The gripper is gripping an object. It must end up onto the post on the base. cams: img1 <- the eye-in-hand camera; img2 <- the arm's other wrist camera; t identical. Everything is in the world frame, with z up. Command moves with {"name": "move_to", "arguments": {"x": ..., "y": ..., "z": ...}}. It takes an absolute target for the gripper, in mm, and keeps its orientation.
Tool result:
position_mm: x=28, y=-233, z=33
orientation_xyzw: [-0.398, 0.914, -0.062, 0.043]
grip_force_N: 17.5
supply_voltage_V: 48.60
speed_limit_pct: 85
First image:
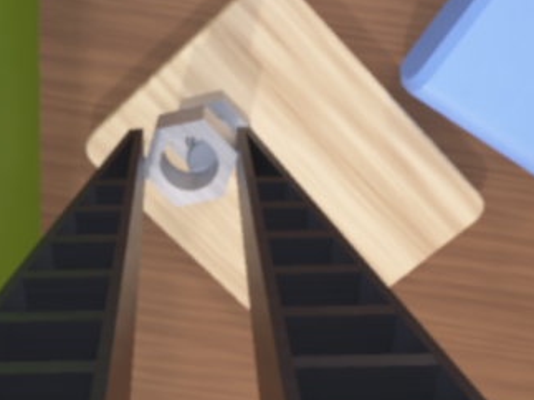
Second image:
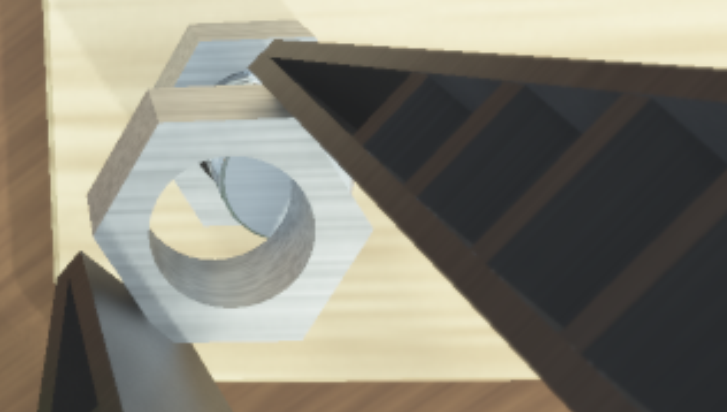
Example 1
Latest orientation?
[-0.398, 0.914, -0.062, 0.043]
